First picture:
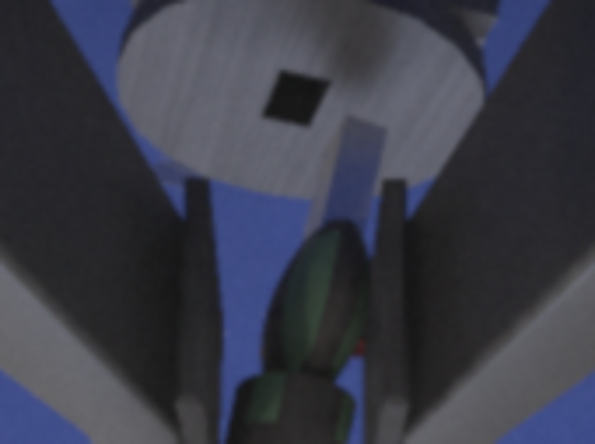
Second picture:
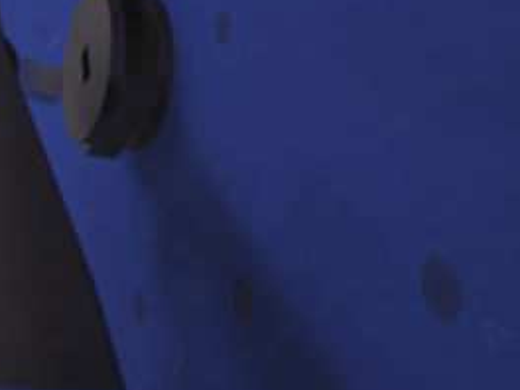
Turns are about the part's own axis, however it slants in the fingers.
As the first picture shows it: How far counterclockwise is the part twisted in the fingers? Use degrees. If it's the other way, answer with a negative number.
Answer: -15
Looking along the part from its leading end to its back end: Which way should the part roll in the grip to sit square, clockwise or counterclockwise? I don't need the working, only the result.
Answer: Clockwise
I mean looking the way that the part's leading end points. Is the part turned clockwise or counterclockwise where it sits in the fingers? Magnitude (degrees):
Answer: Clockwise, 15°
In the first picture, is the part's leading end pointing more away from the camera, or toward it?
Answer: Away
